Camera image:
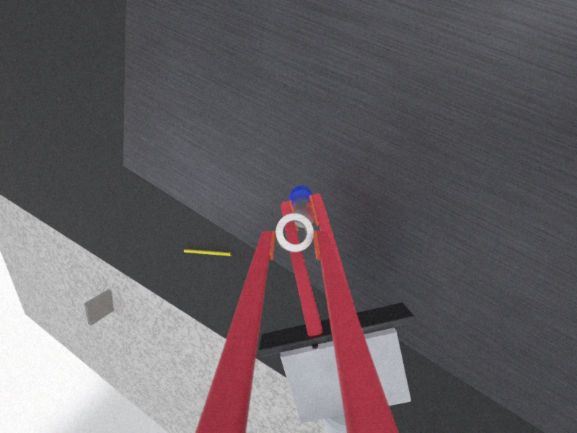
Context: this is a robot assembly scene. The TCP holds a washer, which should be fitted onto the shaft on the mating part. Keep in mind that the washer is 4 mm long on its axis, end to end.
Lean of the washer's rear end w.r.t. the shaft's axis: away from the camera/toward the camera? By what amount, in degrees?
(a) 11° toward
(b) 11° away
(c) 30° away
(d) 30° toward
d
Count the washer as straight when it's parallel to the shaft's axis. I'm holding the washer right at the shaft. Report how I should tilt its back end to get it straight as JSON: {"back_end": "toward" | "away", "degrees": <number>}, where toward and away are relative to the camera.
{"back_end": "away", "degrees": 30}
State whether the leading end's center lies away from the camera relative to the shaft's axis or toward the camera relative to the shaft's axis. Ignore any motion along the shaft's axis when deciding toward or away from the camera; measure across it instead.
Away
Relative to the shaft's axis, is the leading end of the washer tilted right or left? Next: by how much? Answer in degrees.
Left, 13°
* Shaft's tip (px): [303, 217]
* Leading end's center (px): [293, 233]
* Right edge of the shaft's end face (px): [314, 217]
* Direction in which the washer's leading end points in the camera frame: [-0.18, 0.23, 0.96]
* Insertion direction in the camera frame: [0.02, -0.30, 0.95]
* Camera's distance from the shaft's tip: 14.9 cm
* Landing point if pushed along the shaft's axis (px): [293, 229]
